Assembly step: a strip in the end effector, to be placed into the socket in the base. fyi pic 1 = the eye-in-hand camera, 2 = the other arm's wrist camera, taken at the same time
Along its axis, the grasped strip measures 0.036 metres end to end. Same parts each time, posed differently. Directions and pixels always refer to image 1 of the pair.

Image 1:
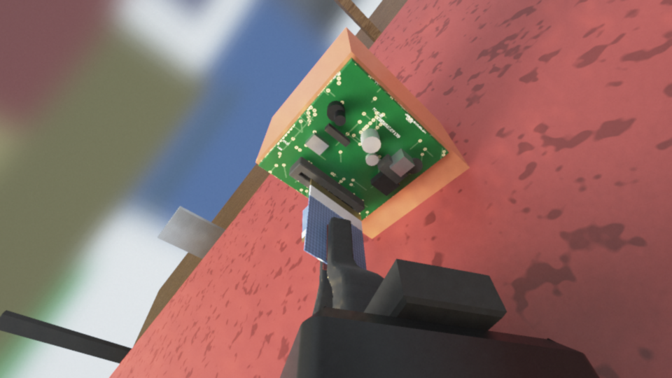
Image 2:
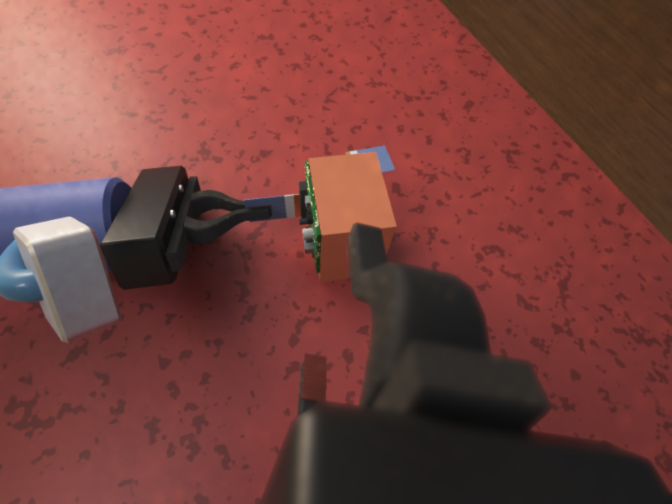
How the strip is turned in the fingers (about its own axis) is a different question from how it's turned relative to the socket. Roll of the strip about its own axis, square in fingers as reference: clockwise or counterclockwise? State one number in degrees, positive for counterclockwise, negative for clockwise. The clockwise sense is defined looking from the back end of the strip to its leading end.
-28
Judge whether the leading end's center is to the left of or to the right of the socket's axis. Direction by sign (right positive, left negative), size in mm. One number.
3.4
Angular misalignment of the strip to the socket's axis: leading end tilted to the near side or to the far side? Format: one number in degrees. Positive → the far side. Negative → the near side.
0

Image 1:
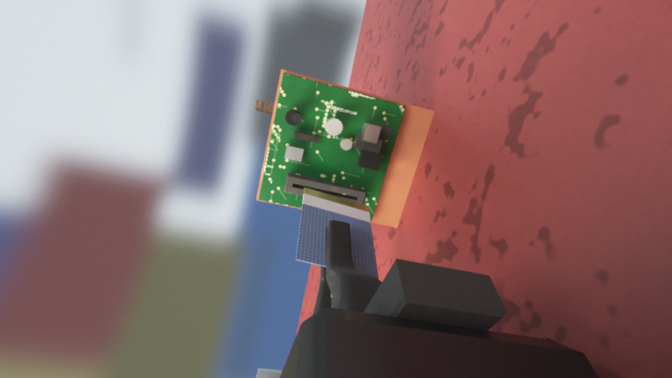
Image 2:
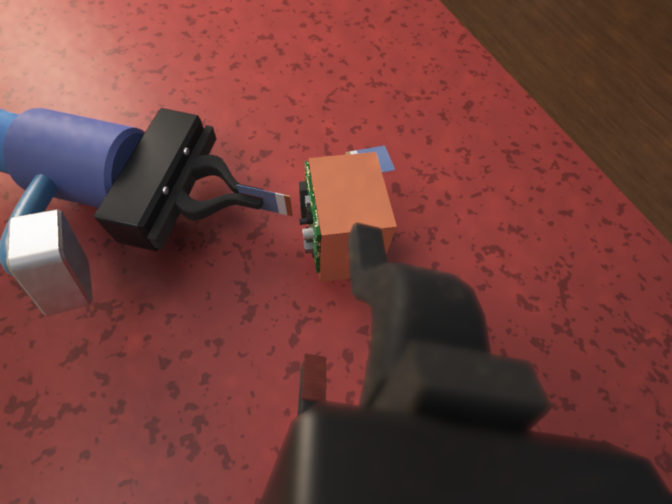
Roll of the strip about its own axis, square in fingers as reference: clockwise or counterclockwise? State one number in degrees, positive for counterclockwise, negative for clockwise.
-6
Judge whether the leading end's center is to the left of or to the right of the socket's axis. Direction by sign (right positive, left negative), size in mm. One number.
3.6
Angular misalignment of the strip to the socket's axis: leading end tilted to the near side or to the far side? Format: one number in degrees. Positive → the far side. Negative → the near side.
-19

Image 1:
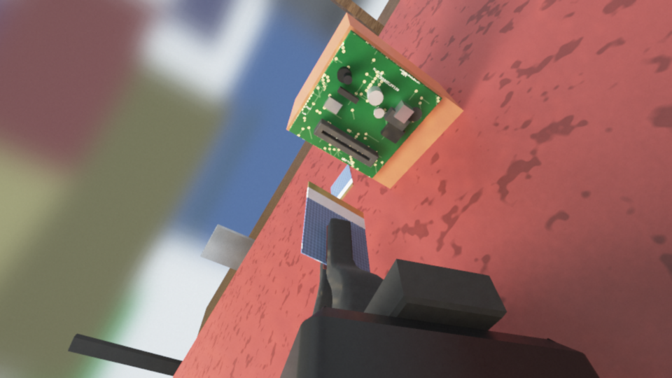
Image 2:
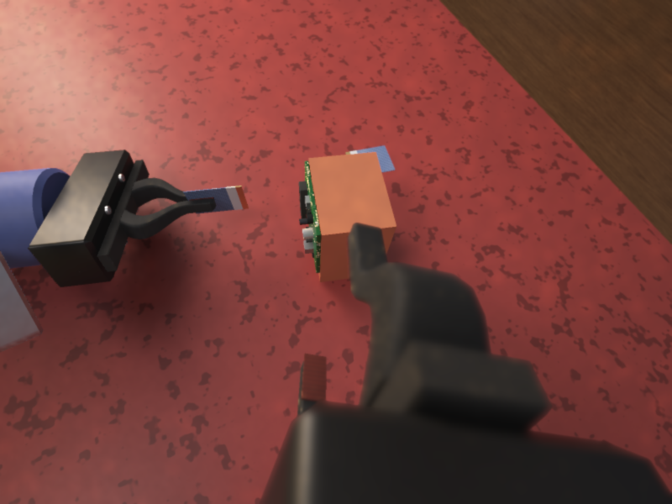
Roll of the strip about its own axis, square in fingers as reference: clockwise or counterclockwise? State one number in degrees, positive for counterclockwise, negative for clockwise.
-22
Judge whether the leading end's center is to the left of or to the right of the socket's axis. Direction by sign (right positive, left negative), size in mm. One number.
-5.5
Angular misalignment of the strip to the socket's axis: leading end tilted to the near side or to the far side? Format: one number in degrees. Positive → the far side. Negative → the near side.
-1

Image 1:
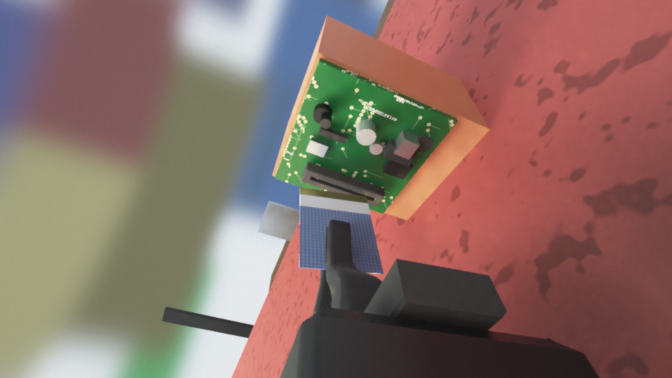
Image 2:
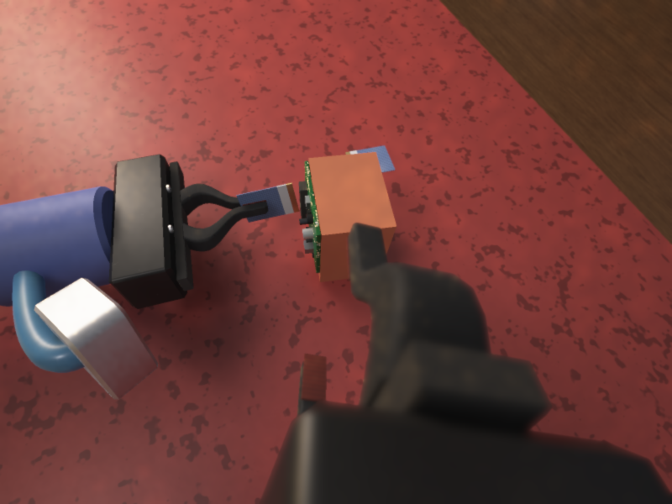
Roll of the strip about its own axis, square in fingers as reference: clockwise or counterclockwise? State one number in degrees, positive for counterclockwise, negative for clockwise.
1
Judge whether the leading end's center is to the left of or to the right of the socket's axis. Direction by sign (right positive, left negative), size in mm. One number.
-3.8
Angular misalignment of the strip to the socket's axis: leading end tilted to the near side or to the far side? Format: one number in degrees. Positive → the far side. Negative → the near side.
0

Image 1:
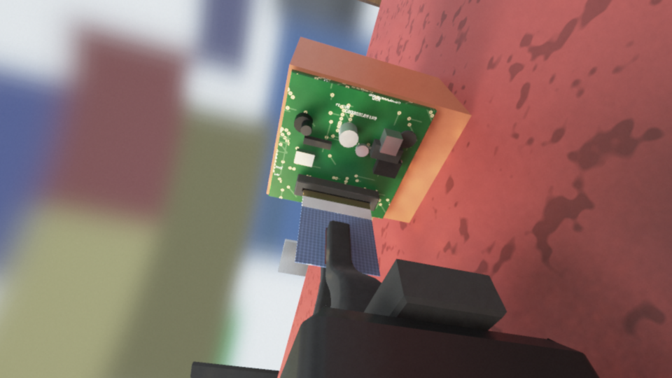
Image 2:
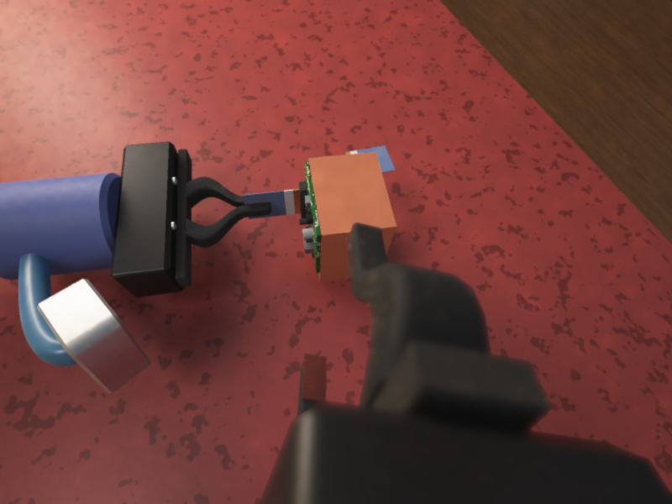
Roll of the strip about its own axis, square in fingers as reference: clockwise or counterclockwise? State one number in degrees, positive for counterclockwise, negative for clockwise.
0
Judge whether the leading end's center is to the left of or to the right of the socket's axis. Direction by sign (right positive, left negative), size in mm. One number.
0.0
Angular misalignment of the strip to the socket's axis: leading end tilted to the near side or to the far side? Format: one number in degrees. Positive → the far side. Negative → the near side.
0

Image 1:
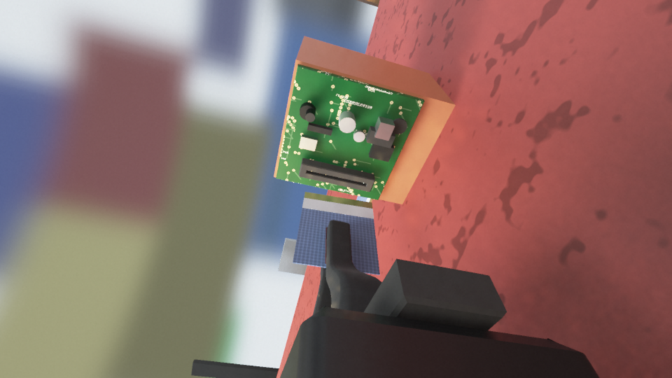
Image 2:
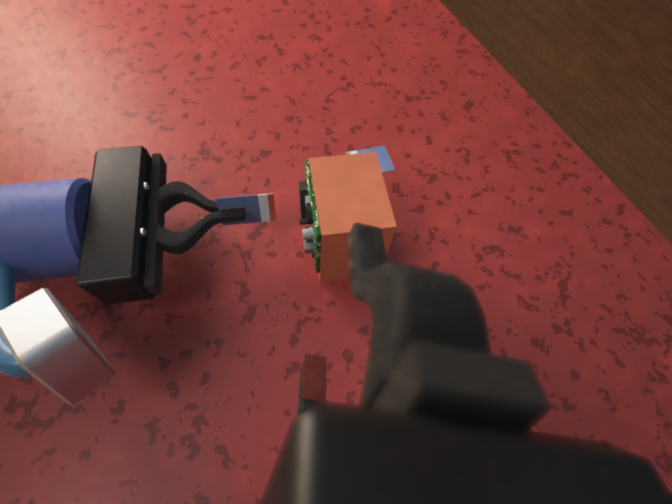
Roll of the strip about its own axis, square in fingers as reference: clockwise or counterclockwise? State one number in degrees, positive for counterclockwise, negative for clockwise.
5
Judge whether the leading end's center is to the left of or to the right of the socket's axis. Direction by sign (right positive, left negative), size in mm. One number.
0.5
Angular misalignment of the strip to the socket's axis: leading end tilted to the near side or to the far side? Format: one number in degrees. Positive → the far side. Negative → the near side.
1
